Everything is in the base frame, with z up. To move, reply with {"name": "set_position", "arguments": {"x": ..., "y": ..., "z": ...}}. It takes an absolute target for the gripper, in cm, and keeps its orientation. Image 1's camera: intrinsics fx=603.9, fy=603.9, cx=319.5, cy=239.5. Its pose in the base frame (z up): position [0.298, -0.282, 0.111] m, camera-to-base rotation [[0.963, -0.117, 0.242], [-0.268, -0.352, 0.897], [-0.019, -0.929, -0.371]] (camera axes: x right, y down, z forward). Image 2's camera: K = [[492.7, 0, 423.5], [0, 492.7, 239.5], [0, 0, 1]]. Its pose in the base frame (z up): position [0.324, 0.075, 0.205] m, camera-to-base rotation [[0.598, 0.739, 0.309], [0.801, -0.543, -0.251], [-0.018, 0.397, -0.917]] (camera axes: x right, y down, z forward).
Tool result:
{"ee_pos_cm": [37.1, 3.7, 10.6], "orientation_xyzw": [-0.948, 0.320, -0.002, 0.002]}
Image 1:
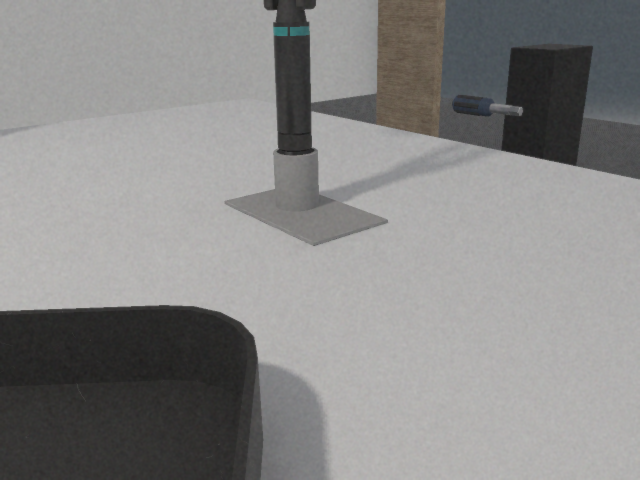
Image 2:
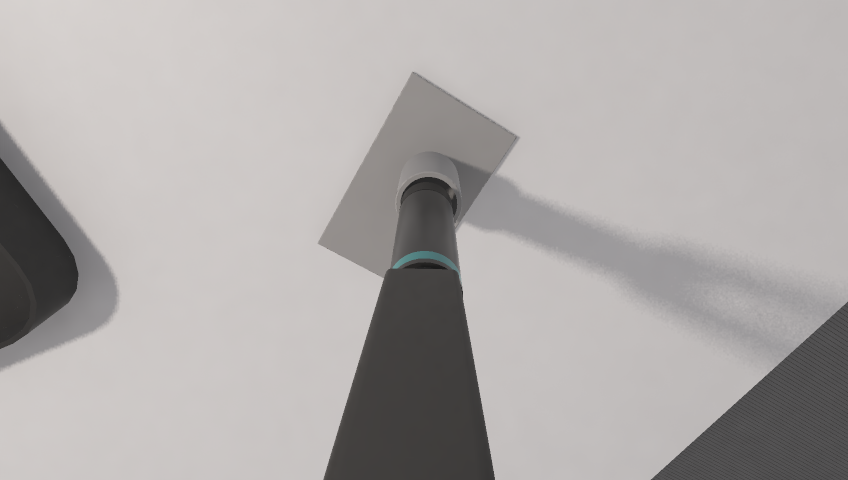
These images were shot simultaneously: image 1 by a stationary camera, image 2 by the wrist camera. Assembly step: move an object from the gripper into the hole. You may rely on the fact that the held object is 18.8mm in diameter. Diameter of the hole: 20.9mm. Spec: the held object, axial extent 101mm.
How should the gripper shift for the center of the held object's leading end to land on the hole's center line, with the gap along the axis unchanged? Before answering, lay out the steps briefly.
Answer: Now at [37.1, 3.7, 10.6]
Move by [0.0, 0.1, 0.0]
x: 37.1 + 0.0 = 37.1
y: 3.7 + 0.1 = 3.8
z: 10.6 + 0.0 = 10.6
=> {"name": "set_position", "arguments": {"x": 37.1, "y": 3.8, "z": 10.6}}

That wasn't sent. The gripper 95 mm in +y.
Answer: {"name": "set_position", "arguments": {"x": 37.1, "y": 13.2, "z": 10.6}}
